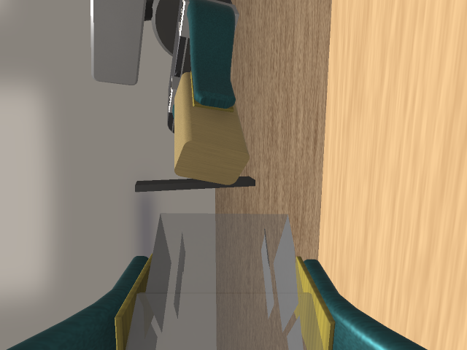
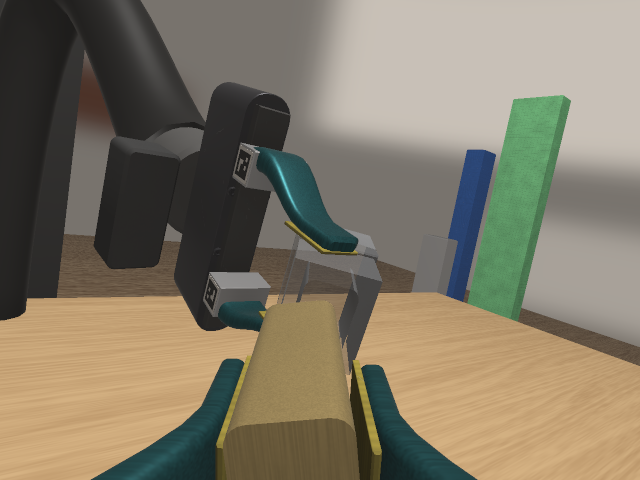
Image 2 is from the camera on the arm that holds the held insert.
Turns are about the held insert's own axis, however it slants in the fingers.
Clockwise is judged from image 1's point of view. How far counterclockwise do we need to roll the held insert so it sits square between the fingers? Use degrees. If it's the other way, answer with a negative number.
8
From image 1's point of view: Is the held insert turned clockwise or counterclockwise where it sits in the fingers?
Clockwise
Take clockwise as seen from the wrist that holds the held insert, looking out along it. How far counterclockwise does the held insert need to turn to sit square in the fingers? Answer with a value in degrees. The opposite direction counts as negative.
-8
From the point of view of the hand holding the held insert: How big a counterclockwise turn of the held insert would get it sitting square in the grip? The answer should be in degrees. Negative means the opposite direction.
-8
